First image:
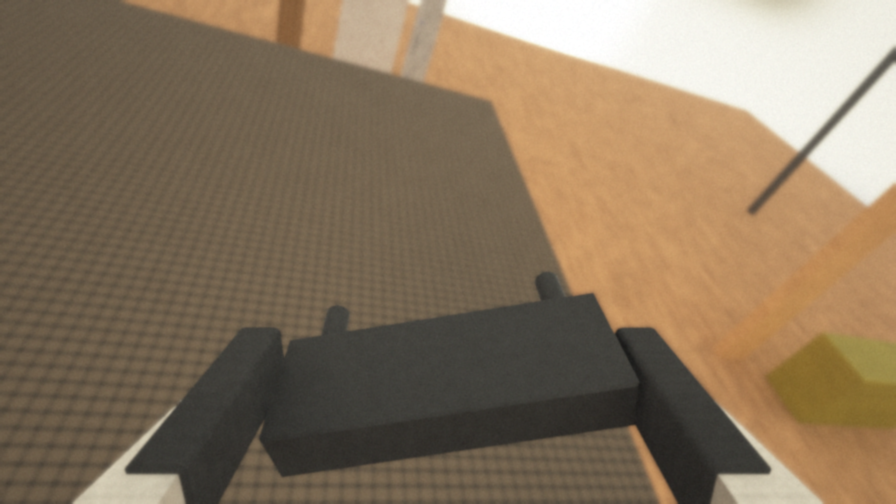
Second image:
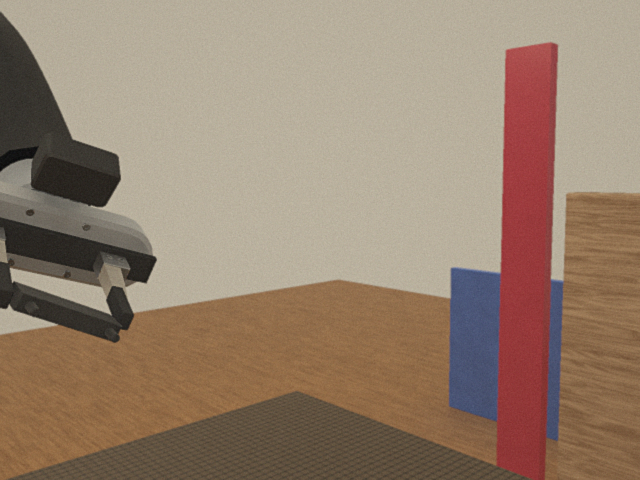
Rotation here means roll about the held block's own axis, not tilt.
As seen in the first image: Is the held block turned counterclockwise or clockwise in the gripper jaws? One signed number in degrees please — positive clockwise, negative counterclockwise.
-8.8

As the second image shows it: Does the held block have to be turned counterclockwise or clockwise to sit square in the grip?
counterclockwise

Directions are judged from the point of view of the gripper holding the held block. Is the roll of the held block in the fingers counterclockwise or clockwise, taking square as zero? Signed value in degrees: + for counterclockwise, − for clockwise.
8.8
